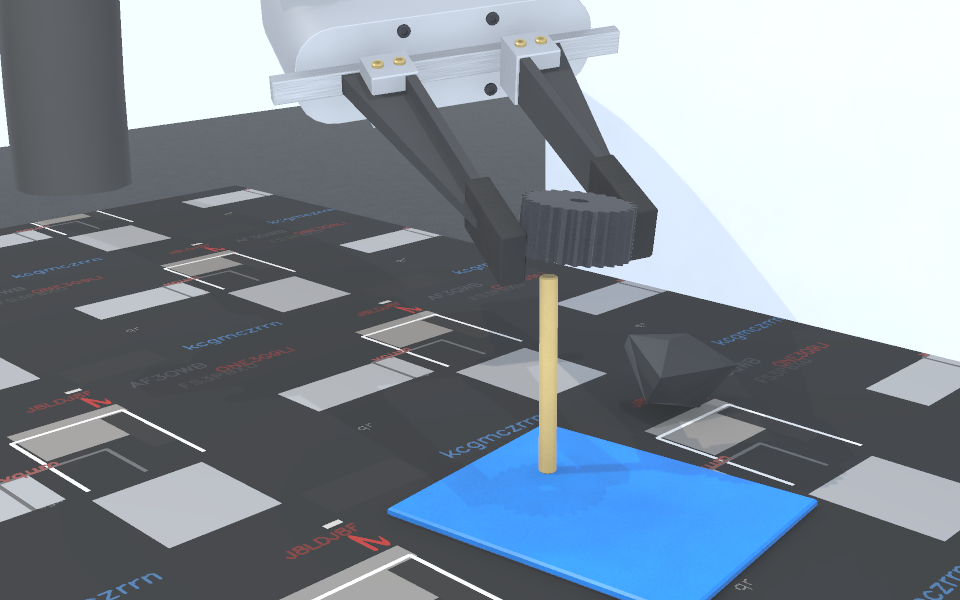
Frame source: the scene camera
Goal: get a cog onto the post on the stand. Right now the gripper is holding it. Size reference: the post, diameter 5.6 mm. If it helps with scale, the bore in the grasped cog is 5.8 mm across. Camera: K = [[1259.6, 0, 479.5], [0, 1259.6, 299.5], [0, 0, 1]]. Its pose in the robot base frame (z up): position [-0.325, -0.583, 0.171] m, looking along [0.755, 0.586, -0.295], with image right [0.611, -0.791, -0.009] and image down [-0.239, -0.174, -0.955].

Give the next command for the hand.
Tilt the cog's top 5.5° left and 2.7° toward the camera, pivoting on its bottom. Shift the cog 7.2 mm left and 2.6 mm toward the camera. Then push it straight on.
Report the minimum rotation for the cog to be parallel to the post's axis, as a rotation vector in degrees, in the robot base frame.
[-3, -5, 0]
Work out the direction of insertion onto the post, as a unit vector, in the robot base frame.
[0.00, 0.00, -1.00]
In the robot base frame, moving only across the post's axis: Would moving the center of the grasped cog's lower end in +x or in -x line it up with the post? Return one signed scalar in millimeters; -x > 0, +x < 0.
+6.2
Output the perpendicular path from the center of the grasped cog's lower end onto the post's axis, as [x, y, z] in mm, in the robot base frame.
[-6.2, 4.5, 0.0]
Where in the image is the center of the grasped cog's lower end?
(573, 254)
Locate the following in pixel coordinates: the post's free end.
(548, 275)
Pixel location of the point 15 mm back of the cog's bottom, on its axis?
(578, 204)
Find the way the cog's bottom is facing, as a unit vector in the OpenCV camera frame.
[-0.09, 0.96, 0.25]
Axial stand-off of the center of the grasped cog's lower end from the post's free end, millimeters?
6.1 mm
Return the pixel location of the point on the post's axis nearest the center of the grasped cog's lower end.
(549, 256)
